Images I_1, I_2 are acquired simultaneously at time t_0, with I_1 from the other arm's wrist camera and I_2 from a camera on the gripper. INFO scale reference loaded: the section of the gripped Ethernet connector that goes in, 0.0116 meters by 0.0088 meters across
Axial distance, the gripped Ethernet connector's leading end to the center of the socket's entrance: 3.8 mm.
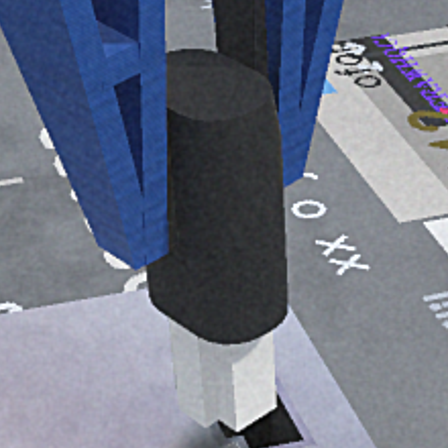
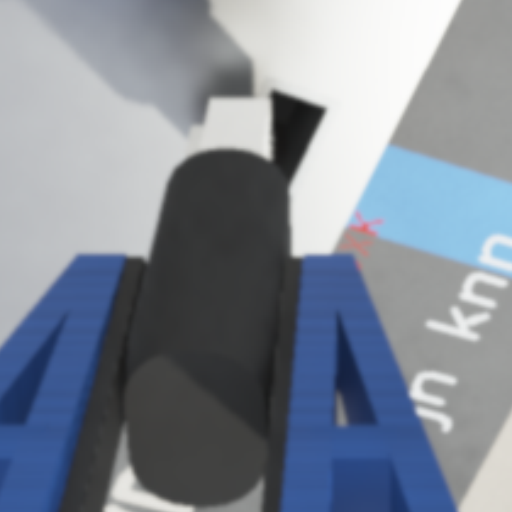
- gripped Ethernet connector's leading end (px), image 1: [225, 399]
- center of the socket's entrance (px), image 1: [262, 417]
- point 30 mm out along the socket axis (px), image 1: [266, 214]
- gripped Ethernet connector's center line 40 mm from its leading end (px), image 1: [204, 121]
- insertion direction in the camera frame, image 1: [-0.01, 0.76, 0.65]
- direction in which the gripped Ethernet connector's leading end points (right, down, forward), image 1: [0.05, 0.73, 0.68]
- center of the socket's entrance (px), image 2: [280, 140]
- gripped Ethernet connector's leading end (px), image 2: [242, 143]
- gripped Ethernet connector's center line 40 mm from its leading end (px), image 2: [202, 391]
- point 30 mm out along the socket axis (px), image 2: [286, 307]
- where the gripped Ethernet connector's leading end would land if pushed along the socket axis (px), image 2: [242, 125]
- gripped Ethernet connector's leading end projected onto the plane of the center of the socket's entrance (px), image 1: [225, 423]
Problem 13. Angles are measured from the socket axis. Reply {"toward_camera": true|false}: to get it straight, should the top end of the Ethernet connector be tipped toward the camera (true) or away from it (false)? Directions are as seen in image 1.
{"toward_camera": false}
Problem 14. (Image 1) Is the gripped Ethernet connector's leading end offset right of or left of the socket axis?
left
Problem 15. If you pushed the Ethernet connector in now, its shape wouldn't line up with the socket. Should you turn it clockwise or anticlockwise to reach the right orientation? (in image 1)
Turn it clockwise.
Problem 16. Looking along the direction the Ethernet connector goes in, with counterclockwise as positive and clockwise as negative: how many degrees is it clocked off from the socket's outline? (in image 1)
23.8°
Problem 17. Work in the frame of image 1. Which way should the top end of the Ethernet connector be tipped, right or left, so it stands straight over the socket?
It should be tipped right.
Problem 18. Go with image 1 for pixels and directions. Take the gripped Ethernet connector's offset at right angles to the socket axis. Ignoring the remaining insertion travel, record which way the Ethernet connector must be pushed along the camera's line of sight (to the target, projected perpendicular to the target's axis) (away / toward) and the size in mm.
Away, 1 mm
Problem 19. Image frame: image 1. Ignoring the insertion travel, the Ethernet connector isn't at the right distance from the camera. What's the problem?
It's too close to the camera.
